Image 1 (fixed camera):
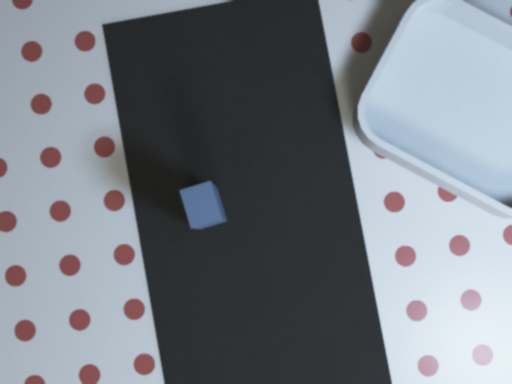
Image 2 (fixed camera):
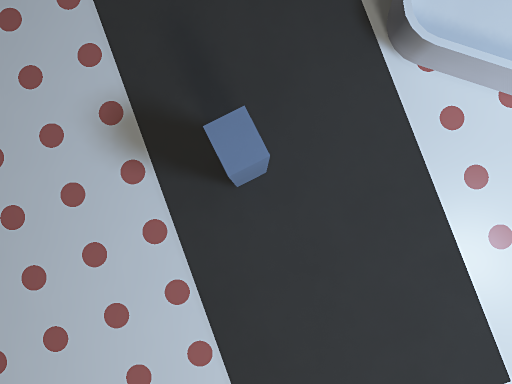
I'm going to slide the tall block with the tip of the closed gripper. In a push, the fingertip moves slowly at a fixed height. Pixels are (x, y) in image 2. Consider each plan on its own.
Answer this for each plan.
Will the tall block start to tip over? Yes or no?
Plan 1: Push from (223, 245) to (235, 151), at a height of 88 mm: Yes
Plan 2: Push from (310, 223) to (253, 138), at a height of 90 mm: Yes
